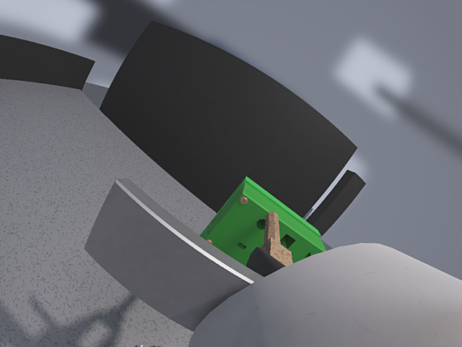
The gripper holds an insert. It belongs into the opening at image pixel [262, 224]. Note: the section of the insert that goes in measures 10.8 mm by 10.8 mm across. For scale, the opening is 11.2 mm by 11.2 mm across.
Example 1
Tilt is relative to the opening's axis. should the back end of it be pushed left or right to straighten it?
right
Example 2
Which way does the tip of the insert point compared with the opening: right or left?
Right
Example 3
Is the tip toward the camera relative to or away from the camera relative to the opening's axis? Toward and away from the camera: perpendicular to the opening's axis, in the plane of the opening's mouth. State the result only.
toward
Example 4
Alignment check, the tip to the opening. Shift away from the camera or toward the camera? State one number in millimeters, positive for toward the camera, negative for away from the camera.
-10
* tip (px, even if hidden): (272, 217)
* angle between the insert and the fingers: 15°
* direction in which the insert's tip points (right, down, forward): [0.20, -0.16, 0.97]
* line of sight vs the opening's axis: 28°
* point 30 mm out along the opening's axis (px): (262, 241)
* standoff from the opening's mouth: 6 mm
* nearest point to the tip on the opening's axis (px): (262, 227)
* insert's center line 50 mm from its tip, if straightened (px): (276, 249)
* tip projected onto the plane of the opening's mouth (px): (271, 214)
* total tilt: 4°
